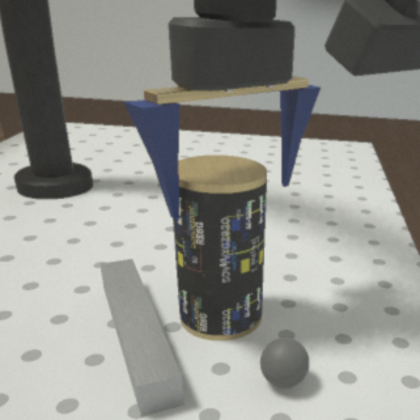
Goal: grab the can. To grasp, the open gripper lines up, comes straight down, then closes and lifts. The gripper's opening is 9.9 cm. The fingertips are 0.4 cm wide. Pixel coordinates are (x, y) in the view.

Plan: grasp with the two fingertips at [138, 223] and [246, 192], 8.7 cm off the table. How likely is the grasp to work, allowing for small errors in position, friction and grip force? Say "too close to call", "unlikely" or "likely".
too close to call
